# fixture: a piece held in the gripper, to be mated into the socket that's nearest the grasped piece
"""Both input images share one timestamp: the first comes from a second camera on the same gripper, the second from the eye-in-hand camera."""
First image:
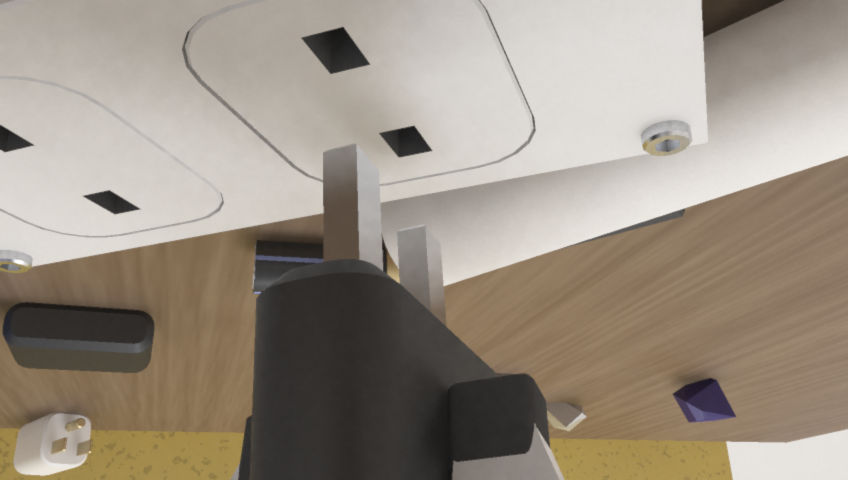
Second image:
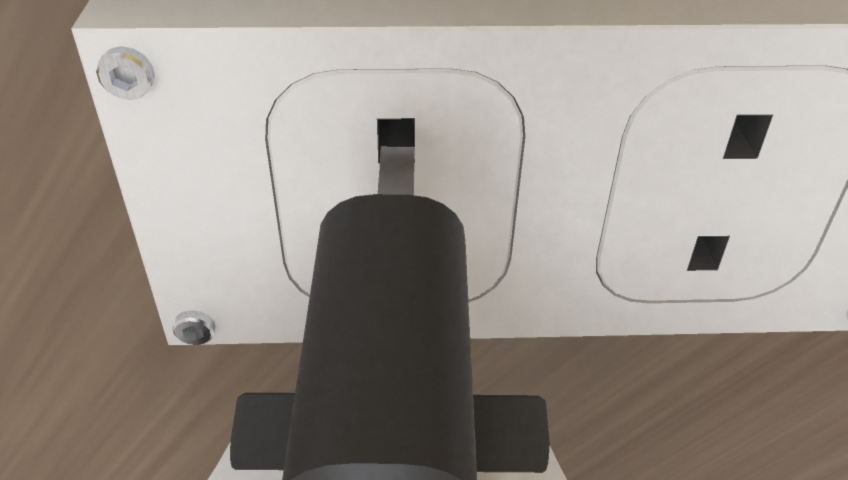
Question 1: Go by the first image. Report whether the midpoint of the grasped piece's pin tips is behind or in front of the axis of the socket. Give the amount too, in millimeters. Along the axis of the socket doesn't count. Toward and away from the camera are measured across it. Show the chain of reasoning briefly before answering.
The first image: leading end at (388, 199), socket at (374, 101)
The second image: leading end at (399, 231), socket at (397, 203)
Let g be the gap along the axis, d the offset away from the first image's camera, and s the offset to the right in the first image
s ≈ 1.6 mm
In the first image it looks 12.1 mm out along the axis: 0.84 g + 0.54 d - 0.01 s = 12.1
In the second image it looks 3.6 mm out along the axis: 0.63 g - 0.72 d - 0.3 s = 3.6
Solving: g = 11.6 mm, d = 4.5 mm
So: 4.5 mm behind

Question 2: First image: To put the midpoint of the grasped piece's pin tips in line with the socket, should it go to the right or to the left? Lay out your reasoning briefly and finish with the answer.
Leading end at (388, 199), socket at (374, 101)
Gap along the axis ≈ 11.6 mm
Pushed straight in, it lands at (387, 119)
Its miss has a component of 12.5 px to the right
Scale that way ≈ 7.86 px/mm
Offset = 12.5 / 7.86 = 1.6 mm
So: Left

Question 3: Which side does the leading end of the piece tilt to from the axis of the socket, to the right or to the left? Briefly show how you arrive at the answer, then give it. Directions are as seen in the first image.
Leading end at (388, 199)
30 mm back along its center line: (399, 444)
If it were straight, that would be at (391, 447)
The difference has a component of 7.6 px to the right
At about 9.21 px/mm, that's 7.6 / 9.21 = 0.8 mm
Its tail end leans asin(0.8 / 30) = 2° that way, so its leading end points to the left
So: Left

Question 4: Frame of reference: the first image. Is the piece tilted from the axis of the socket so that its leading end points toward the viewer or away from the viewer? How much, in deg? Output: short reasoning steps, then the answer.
Leading end at (388, 199)
30 mm back along its center line: (399, 444)
If it were straight, that would be at (391, 447)
The difference has a component of 1.9 px toward the viewer
At about 1.37 px/mm, that's 1.9 / 1.37 = 1.4 mm
Its tail end leans asin(1.4 / 30) = 3° that way, so its leading end points away from the viewer
So: 3° away

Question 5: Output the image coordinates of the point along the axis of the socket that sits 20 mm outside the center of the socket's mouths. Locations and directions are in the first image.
(375, 249)

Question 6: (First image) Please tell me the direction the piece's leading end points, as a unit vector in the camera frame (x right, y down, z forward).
[-0.06, -0.90, 0.43]

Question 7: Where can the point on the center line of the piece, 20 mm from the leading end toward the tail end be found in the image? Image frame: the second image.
(394, 352)

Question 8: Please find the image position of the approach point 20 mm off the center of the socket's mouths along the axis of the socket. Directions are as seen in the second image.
(399, 302)

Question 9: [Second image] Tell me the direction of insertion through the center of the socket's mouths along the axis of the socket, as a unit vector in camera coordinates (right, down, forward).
[-0.04, -0.66, 0.75]

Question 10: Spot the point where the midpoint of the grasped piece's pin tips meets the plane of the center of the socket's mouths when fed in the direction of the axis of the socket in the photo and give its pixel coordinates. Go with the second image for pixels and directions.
(397, 178)

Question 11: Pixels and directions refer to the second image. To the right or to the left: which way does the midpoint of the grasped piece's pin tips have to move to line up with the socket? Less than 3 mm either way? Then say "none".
none
